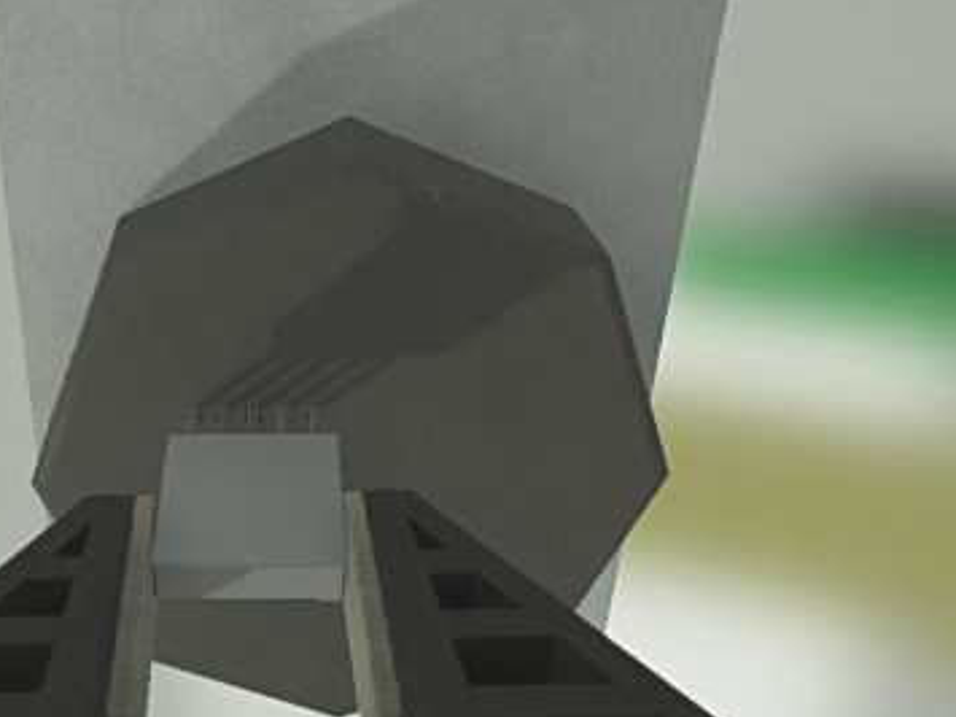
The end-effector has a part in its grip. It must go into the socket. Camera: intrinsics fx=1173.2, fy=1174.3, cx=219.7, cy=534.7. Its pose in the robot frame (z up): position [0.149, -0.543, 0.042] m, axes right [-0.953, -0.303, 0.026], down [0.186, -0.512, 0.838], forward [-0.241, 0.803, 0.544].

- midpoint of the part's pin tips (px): (254, 412)
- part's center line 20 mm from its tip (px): (250, 516)
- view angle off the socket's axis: 27°
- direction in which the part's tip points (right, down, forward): [0.04, -0.62, 0.79]

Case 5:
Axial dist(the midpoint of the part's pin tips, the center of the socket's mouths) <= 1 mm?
yes
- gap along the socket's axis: 0.4 mm
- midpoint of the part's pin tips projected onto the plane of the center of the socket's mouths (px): (254, 410)

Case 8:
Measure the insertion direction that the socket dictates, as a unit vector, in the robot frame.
[-0.32, 0.95, 0.00]

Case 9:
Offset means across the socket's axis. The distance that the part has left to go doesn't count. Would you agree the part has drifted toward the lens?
Yes

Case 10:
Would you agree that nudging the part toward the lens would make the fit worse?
Yes

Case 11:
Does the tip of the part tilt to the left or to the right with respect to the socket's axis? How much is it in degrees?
right, 2°

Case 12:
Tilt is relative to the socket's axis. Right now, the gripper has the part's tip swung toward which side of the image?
Right

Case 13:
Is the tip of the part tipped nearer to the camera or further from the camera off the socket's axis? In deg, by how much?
nearer, 5°

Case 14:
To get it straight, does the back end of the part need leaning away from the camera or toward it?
Toward the camera

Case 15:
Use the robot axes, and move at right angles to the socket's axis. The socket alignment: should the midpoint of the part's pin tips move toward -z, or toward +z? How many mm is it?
+z, 0.9 mm

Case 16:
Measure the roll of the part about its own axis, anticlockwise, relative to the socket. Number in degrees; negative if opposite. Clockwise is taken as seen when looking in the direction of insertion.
0
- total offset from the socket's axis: 0.9 mm
